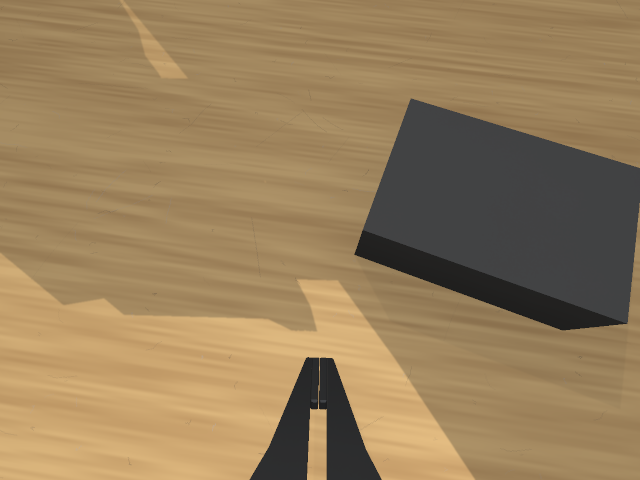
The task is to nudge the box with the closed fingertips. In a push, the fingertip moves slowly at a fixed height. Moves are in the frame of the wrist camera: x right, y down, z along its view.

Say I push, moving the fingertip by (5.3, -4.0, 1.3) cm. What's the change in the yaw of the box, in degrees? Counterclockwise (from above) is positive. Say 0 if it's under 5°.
0

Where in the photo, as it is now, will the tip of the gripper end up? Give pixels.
(459, 242)

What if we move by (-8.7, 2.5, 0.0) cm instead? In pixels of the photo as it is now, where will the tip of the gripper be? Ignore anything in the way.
(60, 433)

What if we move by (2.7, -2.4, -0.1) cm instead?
(399, 289)
